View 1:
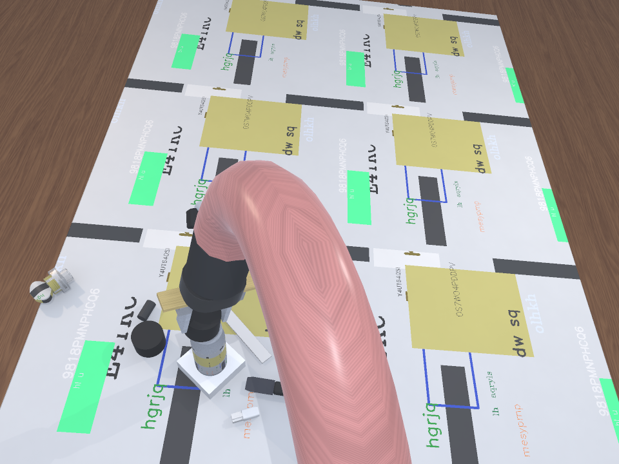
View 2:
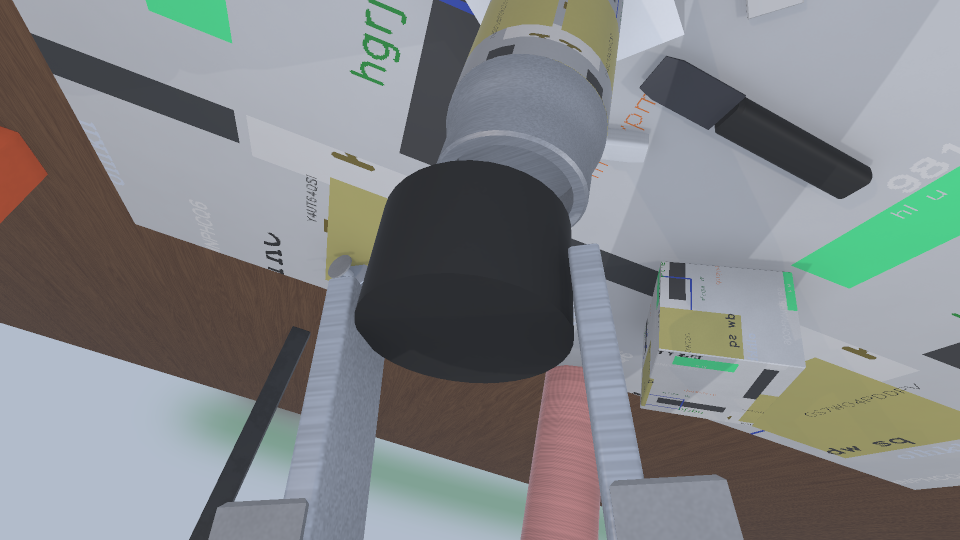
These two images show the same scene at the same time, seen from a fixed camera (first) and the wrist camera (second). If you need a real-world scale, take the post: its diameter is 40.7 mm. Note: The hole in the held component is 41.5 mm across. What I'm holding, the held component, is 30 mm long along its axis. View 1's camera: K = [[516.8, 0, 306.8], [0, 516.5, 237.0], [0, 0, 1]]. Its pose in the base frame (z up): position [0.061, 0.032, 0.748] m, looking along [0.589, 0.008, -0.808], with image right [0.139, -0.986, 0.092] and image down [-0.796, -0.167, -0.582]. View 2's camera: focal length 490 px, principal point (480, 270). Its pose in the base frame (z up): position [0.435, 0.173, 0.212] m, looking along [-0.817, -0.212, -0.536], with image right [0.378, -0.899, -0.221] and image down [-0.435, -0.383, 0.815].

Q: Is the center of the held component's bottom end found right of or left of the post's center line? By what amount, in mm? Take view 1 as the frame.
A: Left, 5.6 mm

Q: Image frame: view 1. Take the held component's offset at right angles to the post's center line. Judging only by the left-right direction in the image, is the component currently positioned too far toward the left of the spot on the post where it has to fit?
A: Yes

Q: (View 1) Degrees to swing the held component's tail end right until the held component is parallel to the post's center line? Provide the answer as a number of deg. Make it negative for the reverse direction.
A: -8

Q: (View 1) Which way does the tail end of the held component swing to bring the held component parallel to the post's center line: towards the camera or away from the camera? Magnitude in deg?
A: Towards, 3°

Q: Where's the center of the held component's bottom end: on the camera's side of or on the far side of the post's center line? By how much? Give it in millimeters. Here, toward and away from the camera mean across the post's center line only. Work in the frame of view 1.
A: Camera's side, 0.3 mm

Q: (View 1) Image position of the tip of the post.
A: (206, 329)

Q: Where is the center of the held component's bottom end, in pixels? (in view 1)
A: (201, 326)

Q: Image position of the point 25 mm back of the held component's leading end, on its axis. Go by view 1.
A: (202, 315)

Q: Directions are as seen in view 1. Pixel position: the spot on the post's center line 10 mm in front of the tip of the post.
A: (205, 326)

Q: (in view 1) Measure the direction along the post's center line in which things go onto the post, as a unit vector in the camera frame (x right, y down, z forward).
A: [-0.09, 0.58, 0.81]

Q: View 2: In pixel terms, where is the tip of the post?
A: (509, 194)

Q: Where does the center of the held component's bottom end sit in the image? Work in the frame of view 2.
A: (476, 231)

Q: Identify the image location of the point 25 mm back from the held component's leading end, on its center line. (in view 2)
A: (465, 318)

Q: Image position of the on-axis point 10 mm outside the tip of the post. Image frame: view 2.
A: (501, 223)

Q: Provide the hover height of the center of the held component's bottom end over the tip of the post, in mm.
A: 13.6 mm

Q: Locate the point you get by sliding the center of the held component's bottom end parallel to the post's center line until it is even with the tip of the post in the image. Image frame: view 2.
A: (488, 191)

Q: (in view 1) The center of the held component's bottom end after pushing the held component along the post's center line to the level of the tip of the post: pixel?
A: (202, 330)
